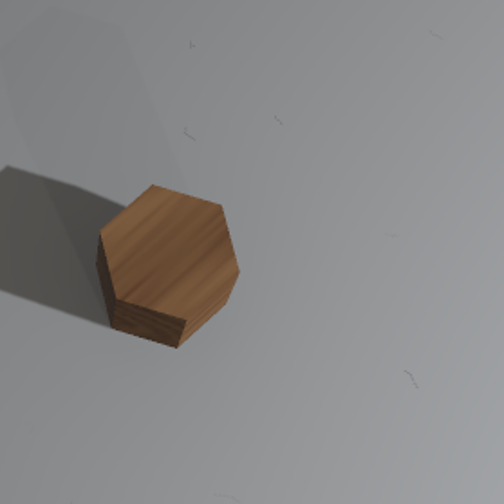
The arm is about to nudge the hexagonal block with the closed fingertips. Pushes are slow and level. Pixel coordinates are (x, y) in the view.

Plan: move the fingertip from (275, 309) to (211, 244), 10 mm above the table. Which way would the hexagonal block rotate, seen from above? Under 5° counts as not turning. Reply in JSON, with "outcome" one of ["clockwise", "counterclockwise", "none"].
{"outcome": "counterclockwise"}
